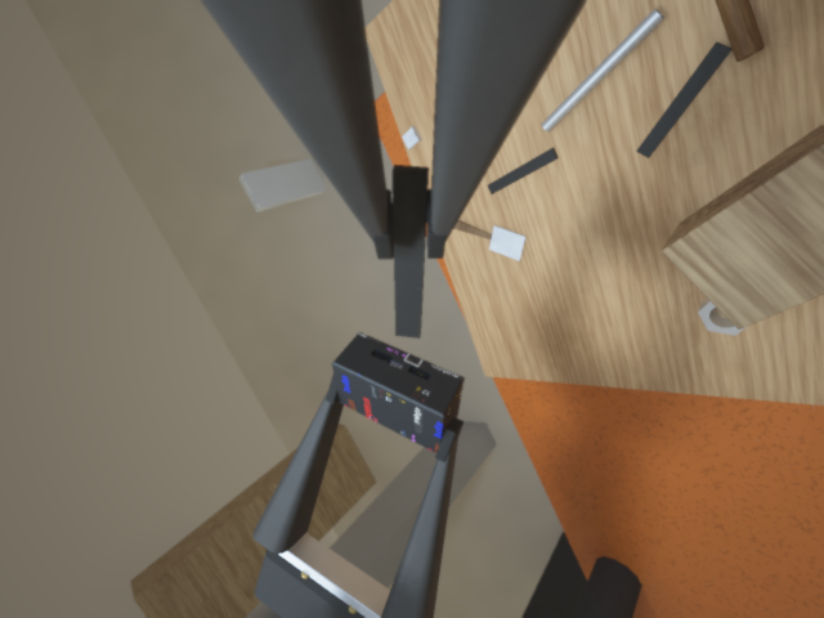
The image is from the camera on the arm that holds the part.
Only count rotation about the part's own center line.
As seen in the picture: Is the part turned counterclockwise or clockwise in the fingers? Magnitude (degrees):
clockwise, 8 deg
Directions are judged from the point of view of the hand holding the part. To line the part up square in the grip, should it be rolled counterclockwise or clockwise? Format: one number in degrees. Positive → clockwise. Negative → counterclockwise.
-8
